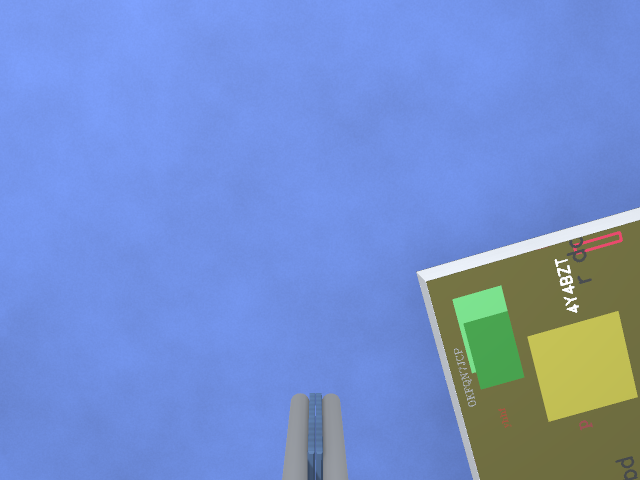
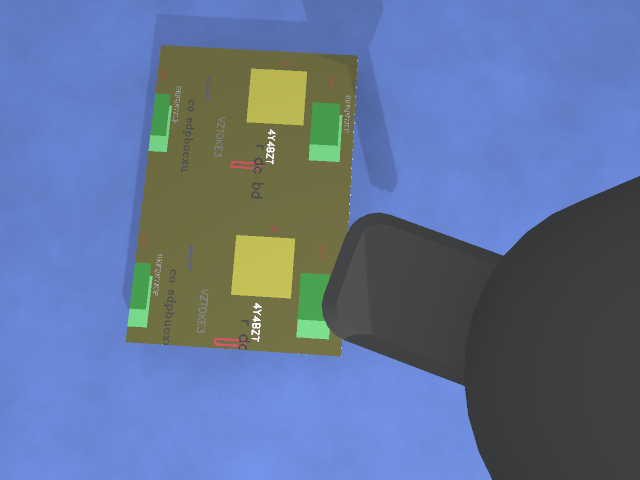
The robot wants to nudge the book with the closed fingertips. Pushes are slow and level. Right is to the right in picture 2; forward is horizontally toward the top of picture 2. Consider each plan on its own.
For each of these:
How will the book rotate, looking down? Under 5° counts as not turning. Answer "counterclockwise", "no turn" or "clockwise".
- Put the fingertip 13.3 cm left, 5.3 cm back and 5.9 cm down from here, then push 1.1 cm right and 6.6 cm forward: no turn
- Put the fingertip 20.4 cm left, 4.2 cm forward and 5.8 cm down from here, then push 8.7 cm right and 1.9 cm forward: counterclockwise
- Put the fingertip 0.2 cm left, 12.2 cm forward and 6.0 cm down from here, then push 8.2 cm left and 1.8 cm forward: counterclockwise
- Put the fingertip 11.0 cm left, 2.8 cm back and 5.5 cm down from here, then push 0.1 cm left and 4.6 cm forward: no turn
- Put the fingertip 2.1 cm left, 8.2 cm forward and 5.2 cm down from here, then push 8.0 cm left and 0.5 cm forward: no turn
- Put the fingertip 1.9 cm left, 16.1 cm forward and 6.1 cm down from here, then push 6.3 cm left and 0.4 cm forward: counterclockwise
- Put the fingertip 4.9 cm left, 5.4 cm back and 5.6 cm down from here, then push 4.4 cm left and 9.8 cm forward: no turn
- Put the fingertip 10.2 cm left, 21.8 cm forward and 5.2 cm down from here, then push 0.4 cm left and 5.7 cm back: no turn
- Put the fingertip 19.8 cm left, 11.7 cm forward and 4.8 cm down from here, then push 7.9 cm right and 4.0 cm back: counterclockwise
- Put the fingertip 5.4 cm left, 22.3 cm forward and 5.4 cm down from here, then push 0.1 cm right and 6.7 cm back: clockwise
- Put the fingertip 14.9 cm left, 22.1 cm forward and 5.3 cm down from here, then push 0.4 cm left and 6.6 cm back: counterclockwise
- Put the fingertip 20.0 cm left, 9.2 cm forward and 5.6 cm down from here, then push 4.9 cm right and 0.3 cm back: no turn
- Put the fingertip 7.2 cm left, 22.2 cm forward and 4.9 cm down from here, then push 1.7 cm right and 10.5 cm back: clockwise
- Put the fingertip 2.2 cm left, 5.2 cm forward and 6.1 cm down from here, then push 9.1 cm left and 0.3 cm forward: clockwise
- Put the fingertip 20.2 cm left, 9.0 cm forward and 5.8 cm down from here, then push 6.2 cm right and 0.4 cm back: no turn
